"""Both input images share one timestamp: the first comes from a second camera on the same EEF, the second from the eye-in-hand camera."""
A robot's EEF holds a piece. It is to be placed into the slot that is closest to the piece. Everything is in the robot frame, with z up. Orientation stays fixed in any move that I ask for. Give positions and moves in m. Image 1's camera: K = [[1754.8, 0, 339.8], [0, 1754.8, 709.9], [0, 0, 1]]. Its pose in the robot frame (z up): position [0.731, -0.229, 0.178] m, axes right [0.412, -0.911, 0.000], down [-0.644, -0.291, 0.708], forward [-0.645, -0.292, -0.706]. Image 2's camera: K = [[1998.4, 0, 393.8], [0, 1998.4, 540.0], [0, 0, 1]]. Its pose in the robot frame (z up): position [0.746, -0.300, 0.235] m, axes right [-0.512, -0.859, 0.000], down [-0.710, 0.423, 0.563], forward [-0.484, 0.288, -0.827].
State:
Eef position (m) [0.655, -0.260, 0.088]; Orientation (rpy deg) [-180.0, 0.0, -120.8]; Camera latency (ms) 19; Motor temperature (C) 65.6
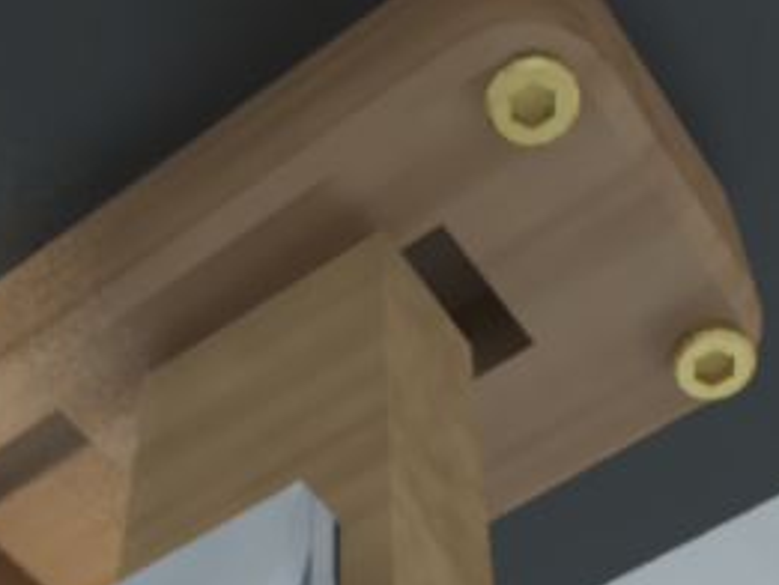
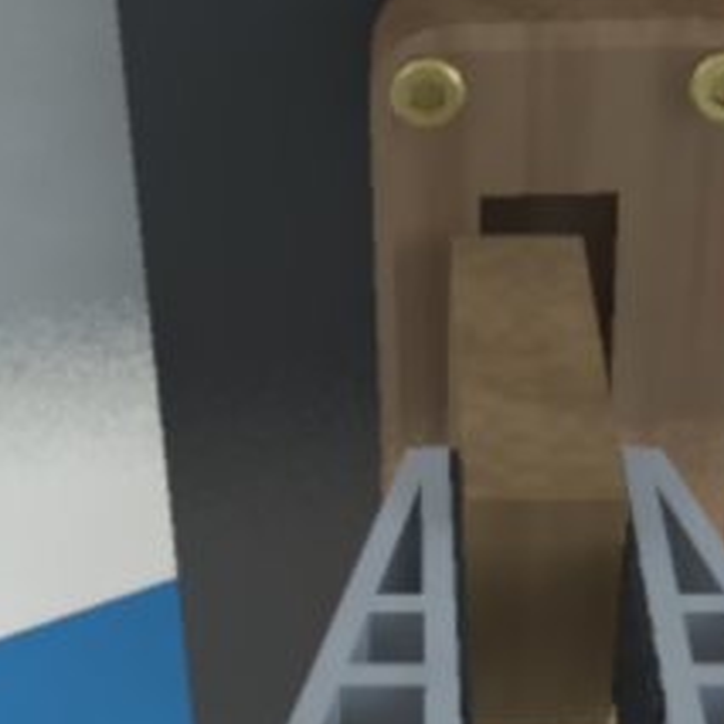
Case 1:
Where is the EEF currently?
[0.655, -0.260, 0.088]
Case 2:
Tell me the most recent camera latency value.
19 ms
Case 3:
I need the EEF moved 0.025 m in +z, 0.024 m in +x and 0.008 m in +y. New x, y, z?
[0.679, -0.252, 0.113]
